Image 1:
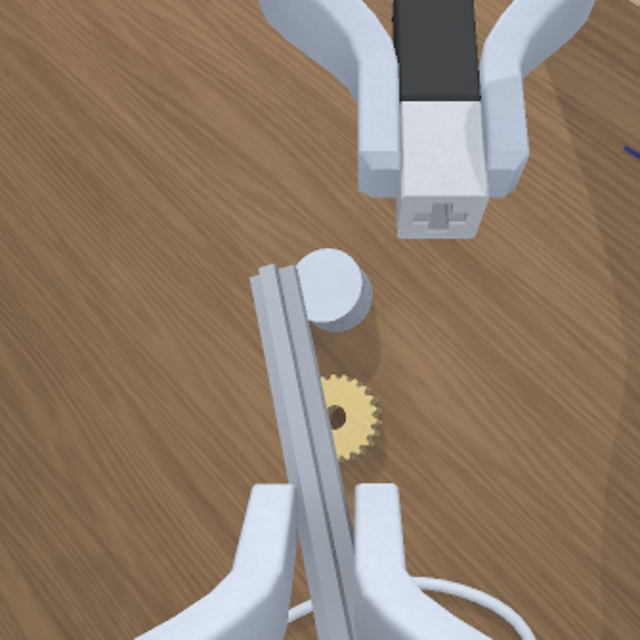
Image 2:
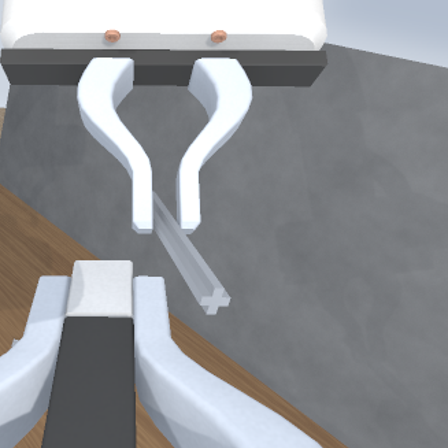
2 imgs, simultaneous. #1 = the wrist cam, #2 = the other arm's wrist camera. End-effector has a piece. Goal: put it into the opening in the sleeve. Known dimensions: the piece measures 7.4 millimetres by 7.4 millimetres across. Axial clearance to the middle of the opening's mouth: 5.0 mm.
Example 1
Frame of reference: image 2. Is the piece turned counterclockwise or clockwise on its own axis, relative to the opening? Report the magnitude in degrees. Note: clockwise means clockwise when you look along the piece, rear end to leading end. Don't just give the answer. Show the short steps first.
Across its leading end, its midline runs from (201, 300) to (229, 302)
Matched to the opening, that would run from (200, 303) to (229, 299)
So it's rolled about 12° counterclockwise
Final answer: Counterclockwise, 12°
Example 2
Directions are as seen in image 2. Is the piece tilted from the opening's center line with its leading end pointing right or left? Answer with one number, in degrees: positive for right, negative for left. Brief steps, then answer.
Leading end at (215, 301)
50 mm back along its center line: (156, 212)
If it were straight, that would be at (189, 203)
The difference has a component of 32.9 px left
At about 2.98 px/mm, that's 32.9 / 2.98 = 11.0 mm
Its rear end leans asin(11.0 / 50) = 13° that way, so its leading end points right
Final answer: 13
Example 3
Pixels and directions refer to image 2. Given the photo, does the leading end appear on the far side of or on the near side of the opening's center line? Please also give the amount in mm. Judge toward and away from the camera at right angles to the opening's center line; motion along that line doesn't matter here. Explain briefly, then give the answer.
Image 2: leading end at (215, 301), opening at (103, 284)
Image 1: leading end at (273, 273), opening at (440, 218)
Let g be the gap along the axis, d the offset away from image 2's camera, and s the offset to the right in image 2
s ≈ 24.7 mm
In image 2 it looks -2.3 mm out along the axis: 0.61 g - 0.77 d + 0.16 s = -2.3
In image 1 it looks 6.7 mm out along the axis: 0.87 g + 0.48 d - 0.14 s = 6.7
Solving: g = 5.0 mm, d = 12.1 mm
Final answer: Far side, 12.1 mm
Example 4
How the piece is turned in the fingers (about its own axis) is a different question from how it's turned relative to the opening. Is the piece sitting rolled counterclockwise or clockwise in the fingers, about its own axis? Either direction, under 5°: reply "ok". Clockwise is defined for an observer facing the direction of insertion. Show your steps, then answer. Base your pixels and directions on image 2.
Across its leading end, its midline runs from (201, 300) to (229, 302)
Square in the fingers, that would run from (200, 303) to (229, 299)
So it's rolled about 12° counterclockwise
Final answer: Counterclockwise
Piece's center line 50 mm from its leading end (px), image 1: (338, 595)
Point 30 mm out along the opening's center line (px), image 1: (449, 413)
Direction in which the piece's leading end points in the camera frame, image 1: [-0.22, -0.94, 0.25]
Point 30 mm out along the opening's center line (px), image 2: (108, 216)
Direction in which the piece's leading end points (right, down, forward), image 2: [0.21, 0.38, -0.90]
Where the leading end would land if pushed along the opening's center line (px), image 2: (219, 315)
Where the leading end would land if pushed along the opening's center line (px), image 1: (275, 246)
